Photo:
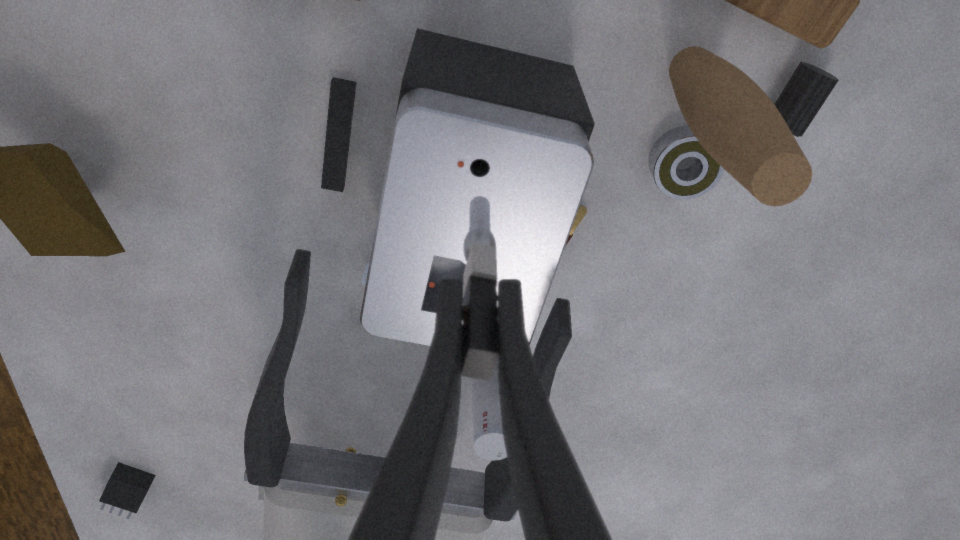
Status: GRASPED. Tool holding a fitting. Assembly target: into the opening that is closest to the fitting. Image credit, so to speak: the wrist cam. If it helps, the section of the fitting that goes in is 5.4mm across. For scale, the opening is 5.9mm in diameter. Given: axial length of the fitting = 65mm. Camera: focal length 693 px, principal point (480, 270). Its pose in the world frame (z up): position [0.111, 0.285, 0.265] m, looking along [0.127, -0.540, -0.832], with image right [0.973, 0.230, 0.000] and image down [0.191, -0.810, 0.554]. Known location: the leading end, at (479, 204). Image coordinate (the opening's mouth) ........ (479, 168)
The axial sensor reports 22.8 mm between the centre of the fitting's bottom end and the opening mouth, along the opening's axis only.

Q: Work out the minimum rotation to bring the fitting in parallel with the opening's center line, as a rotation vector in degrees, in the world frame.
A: [0, 0, 0]
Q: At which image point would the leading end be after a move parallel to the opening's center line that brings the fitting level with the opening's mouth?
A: (479, 168)
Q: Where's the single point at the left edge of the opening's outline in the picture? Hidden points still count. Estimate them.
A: (469, 168)
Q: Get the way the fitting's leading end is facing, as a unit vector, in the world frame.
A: [0.00, 0.00, -1.00]
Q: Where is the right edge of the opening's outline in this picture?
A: (489, 168)
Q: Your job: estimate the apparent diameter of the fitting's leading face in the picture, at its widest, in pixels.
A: 20 px
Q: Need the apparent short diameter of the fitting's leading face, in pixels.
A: 18 px
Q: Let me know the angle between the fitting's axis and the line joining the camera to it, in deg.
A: 28°
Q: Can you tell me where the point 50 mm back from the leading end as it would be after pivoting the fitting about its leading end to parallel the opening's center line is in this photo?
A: (479, 318)
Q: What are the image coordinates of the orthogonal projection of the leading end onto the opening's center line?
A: (479, 204)
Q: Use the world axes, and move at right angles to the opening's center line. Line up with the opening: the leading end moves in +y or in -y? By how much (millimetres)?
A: 0.0 mm
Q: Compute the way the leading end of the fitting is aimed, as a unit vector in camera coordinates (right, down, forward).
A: [0.00, -0.55, 0.83]
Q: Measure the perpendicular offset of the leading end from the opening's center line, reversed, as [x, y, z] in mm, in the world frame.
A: [0.0, 0.0, 0.0]
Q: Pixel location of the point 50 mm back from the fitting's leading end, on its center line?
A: (479, 318)
